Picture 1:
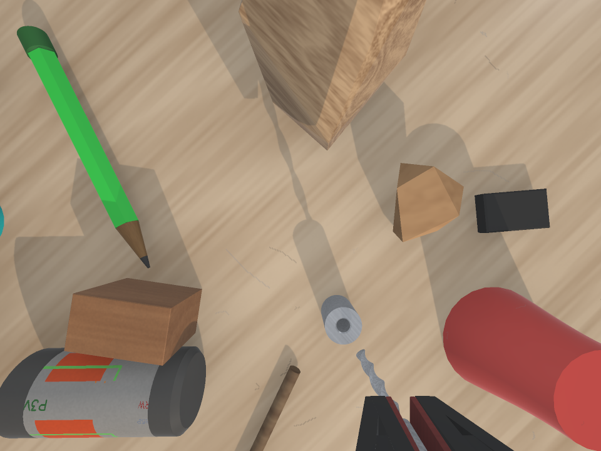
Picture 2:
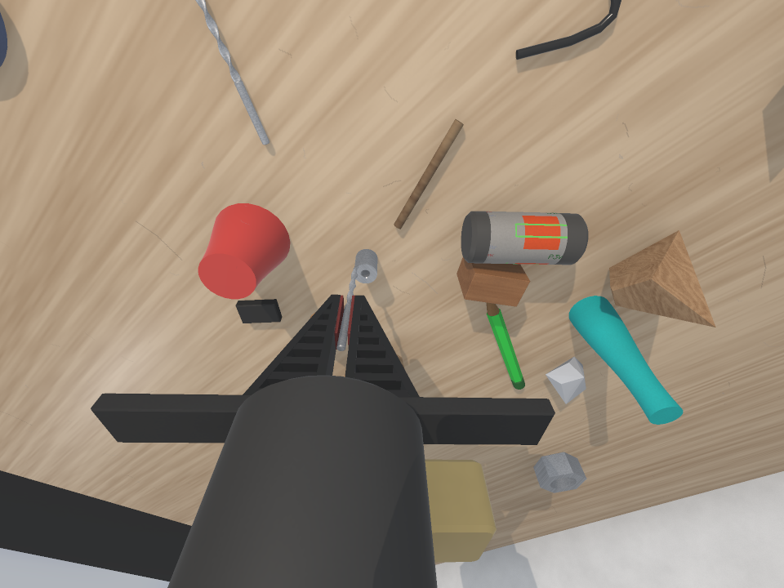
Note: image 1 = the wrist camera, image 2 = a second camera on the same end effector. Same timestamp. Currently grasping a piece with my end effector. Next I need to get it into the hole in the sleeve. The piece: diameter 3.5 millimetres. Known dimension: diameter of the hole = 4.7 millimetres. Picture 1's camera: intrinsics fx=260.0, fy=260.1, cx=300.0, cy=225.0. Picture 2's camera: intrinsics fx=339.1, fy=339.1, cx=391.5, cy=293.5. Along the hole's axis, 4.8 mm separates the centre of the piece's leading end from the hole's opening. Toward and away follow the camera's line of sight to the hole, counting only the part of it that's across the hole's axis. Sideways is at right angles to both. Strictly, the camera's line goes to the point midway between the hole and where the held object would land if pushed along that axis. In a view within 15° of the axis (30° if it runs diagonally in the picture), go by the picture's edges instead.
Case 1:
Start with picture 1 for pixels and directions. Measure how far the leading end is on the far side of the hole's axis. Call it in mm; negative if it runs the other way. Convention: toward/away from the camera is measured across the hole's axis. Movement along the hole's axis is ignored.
+8.2
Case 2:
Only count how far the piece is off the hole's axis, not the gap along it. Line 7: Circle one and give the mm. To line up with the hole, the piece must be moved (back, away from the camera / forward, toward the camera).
Forward, toward the camera, 8.2 mm
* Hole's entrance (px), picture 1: [343, 325]
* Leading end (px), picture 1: [360, 352]
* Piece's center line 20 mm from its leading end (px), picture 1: [382, 391]
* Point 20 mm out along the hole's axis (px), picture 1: [355, 354]
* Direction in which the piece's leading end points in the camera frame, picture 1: [-0.04, 0.02, 1.00]
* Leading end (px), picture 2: [355, 268]
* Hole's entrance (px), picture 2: [365, 274]
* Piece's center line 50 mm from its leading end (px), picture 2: [343, 337]
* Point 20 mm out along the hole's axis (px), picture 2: [363, 296]
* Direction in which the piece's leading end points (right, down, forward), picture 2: [0.02, -0.61, 0.79]
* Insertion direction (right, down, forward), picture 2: [-0.02, -0.61, 0.79]
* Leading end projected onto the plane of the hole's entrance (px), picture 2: [356, 263]
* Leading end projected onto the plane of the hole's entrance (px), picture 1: [357, 346]
